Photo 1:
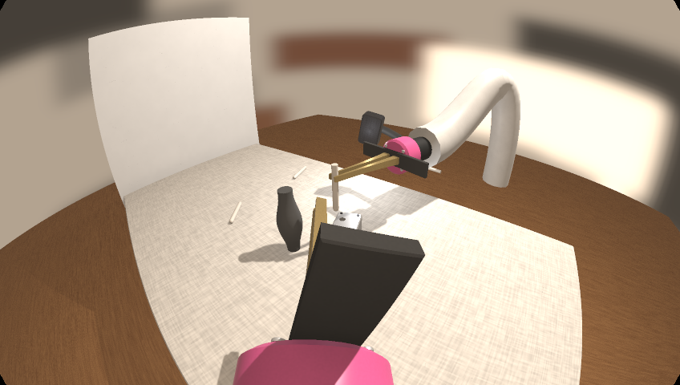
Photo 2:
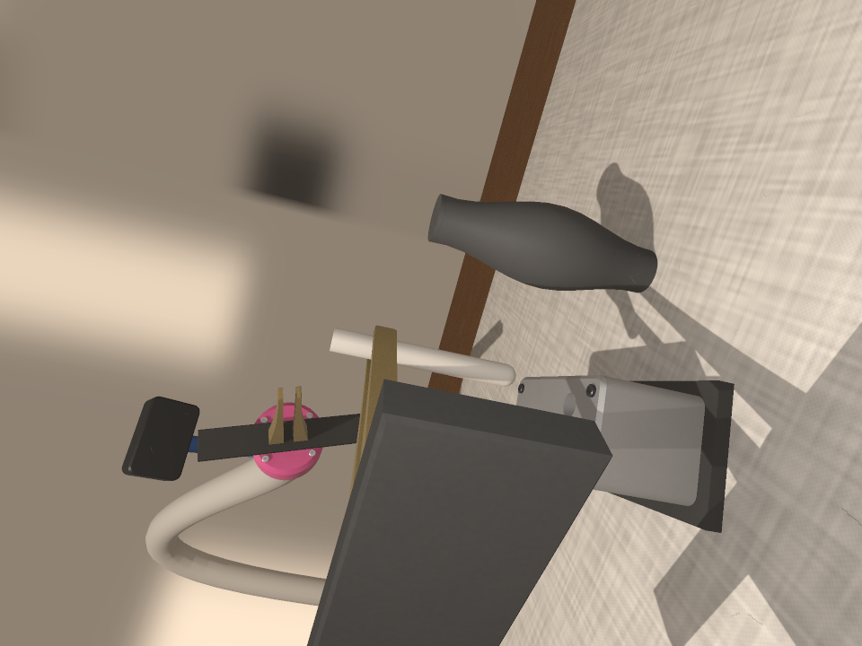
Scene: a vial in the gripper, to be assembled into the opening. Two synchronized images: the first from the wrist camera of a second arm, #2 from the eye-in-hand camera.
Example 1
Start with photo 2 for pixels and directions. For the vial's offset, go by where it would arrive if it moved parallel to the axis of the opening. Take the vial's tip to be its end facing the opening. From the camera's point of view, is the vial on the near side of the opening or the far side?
The far side.

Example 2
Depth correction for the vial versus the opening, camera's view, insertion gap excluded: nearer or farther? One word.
nearer

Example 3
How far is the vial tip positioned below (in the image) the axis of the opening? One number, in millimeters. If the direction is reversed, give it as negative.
-5.8

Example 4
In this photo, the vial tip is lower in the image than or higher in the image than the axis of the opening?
Higher

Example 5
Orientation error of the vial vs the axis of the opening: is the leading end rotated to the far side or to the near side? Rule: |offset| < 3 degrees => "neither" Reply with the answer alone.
neither

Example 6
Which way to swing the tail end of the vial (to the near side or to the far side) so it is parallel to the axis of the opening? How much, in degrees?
0 degrees
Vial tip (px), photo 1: (336, 210)
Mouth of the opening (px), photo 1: (342, 219)
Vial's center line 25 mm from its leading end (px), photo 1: (335, 194)
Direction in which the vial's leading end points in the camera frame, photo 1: [0.02, 0.88, 0.48]
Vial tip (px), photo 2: (514, 377)
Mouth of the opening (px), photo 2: (569, 405)
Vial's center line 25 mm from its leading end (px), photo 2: (448, 363)
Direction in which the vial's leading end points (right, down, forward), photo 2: [0.96, 0.21, 0.16]
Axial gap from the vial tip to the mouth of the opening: 18.3 mm
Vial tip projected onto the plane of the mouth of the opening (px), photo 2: (561, 386)
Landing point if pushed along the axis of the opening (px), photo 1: (336, 221)
